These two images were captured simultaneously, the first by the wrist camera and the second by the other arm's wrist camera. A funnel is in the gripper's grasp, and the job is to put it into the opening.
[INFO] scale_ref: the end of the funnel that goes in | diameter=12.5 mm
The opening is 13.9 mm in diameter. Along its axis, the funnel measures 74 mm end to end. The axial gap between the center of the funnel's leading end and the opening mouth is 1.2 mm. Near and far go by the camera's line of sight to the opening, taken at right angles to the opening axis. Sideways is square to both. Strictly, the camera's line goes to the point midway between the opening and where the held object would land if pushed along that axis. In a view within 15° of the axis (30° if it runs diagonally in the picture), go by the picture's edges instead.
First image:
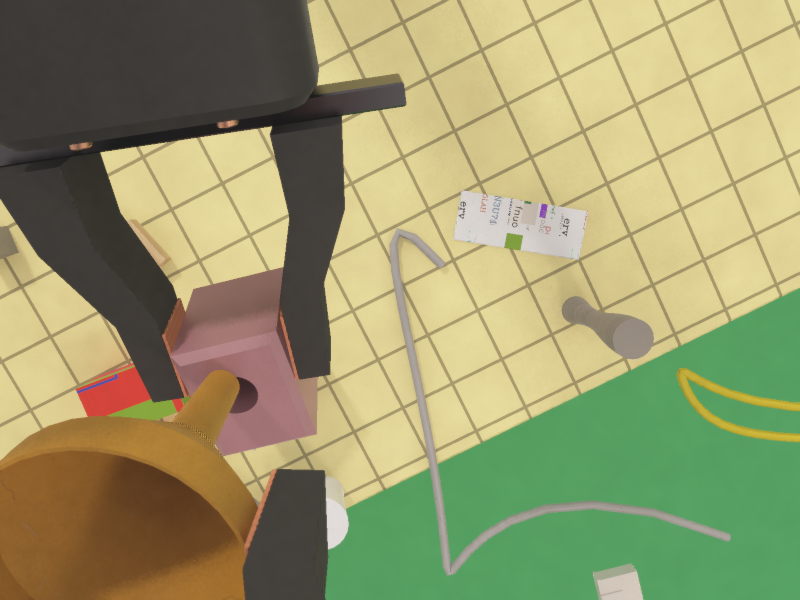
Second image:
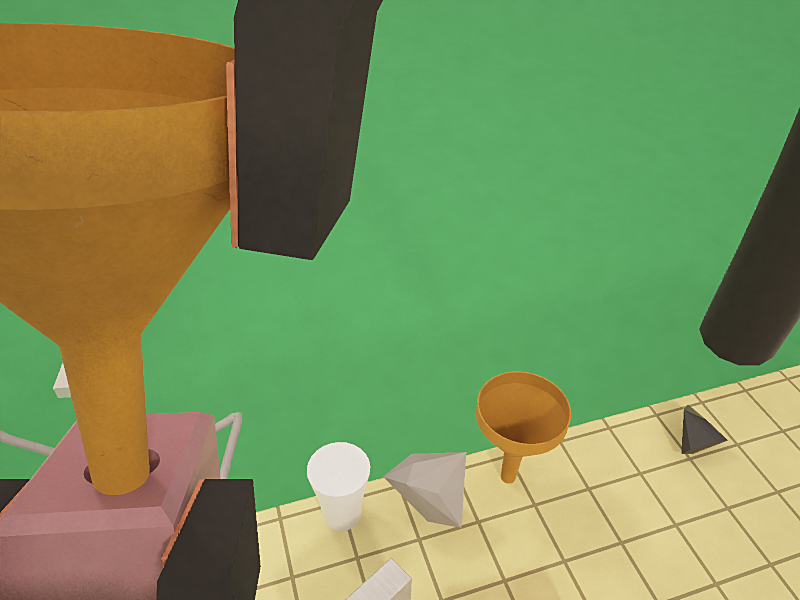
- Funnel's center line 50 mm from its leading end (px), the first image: (156, 493)
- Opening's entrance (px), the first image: (234, 395)
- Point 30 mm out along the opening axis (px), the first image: (220, 470)
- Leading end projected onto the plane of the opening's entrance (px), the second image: (122, 480)

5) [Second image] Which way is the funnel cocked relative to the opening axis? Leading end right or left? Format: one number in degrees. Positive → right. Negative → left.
0
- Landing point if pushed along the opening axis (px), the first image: (222, 382)

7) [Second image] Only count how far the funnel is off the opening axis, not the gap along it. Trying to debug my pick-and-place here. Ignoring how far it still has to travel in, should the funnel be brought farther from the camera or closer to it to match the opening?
Farther

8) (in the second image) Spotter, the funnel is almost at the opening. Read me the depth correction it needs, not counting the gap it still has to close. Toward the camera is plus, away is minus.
-5.5 mm
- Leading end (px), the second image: (121, 475)
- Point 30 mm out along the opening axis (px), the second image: (100, 320)
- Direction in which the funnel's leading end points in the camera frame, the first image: [0.03, -0.35, 0.94]

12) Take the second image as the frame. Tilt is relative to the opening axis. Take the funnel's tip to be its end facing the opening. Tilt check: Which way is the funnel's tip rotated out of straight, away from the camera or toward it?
The tip is rotated 13° away from the camera.

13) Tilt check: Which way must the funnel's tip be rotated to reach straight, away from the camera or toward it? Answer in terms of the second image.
The tip must be rotated 13° toward the camera.
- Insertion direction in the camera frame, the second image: [0.00, 0.95, 0.30]
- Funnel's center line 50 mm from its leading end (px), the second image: (84, 229)
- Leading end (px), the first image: (222, 385)
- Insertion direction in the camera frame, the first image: [-0.10, -0.52, 0.85]
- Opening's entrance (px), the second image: (122, 465)

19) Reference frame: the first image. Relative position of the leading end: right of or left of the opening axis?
Left

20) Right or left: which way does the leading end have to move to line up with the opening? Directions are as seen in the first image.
Right

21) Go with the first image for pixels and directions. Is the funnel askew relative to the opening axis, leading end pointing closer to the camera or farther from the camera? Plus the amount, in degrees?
Farther, 9°

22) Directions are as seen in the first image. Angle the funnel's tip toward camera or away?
toward

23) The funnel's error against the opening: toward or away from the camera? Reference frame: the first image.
Toward
